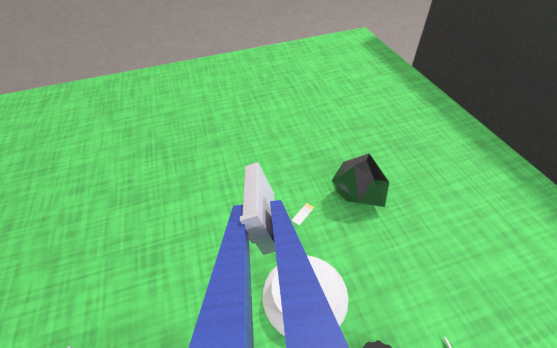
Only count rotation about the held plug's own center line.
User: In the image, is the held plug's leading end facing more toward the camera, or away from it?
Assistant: away
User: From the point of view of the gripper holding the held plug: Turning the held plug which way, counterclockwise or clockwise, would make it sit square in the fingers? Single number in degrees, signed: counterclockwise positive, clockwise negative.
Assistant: -16
